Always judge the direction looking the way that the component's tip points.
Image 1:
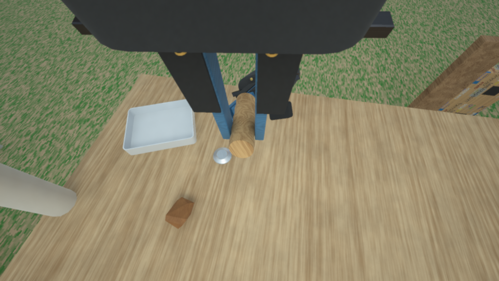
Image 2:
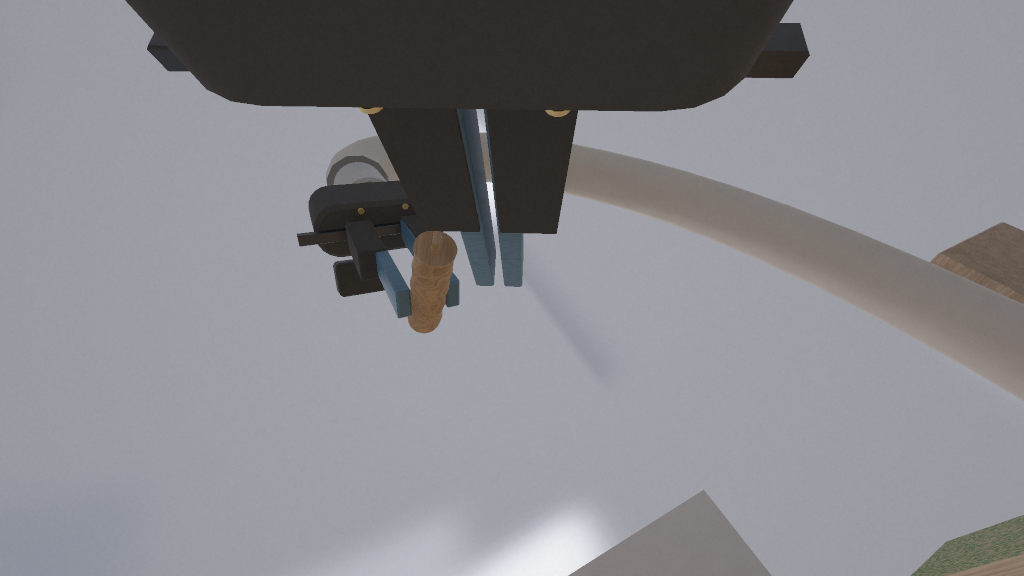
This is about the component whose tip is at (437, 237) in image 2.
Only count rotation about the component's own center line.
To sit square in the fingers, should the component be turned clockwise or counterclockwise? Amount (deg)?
clockwise, 22°
